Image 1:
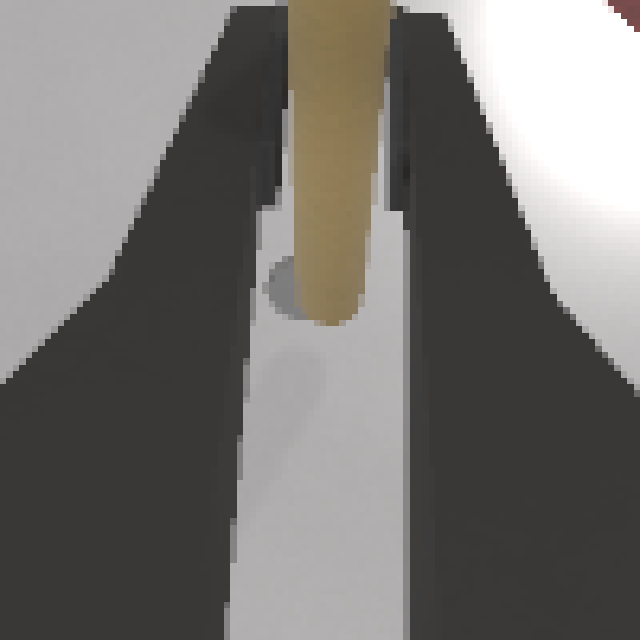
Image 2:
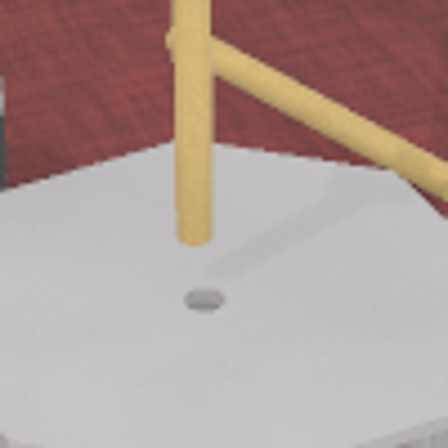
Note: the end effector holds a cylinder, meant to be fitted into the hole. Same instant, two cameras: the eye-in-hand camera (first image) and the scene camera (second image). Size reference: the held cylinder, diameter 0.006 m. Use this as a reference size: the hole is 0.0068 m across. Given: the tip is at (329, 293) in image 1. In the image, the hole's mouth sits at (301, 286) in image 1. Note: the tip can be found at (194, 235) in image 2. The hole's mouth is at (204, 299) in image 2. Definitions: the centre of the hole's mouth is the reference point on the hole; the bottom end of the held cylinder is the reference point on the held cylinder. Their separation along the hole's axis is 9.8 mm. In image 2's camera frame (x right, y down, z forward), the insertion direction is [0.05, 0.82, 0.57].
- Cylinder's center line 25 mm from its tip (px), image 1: (333, 199)
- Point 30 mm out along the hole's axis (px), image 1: (298, 177)
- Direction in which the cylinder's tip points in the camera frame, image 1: [0.00, 0.50, 0.87]
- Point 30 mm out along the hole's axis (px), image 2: (202, 144)
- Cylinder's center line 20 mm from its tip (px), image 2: (193, 131)
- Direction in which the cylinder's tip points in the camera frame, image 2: [0.05, 0.82, 0.57]
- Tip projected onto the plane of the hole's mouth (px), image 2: (195, 285)
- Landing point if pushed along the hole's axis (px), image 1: (328, 322)

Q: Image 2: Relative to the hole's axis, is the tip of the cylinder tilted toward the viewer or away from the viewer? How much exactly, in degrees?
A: 0°

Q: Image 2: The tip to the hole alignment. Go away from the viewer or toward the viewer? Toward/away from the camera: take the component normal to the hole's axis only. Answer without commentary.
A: Toward

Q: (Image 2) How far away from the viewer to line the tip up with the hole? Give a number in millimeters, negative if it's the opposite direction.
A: -4.3

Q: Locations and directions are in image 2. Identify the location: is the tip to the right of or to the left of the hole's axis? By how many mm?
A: Left, 1.5 mm
